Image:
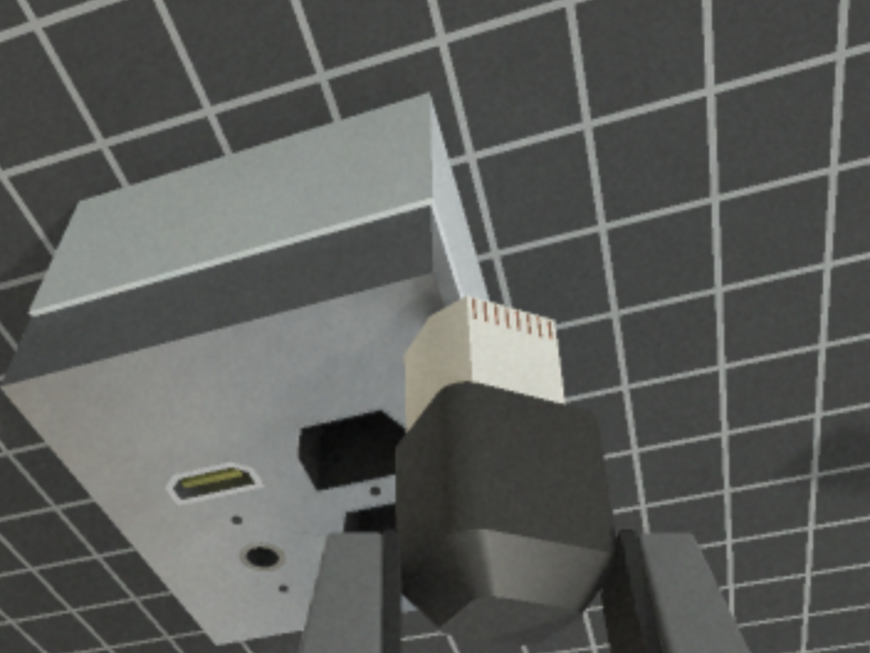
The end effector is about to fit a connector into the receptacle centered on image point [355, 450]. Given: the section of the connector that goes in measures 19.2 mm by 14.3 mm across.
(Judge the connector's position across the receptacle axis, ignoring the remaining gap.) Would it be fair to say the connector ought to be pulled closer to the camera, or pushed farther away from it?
pushed
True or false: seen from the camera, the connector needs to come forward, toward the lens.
False
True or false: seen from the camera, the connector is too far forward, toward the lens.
True
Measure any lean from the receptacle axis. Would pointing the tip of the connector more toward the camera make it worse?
Yes
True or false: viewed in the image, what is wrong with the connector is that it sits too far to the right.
True
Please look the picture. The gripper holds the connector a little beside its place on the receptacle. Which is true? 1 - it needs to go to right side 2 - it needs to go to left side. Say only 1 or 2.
2
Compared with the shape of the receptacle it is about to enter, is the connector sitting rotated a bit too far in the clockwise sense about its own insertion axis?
Yes
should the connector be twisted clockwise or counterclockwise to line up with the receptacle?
counterclockwise
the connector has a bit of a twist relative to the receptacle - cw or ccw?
cw
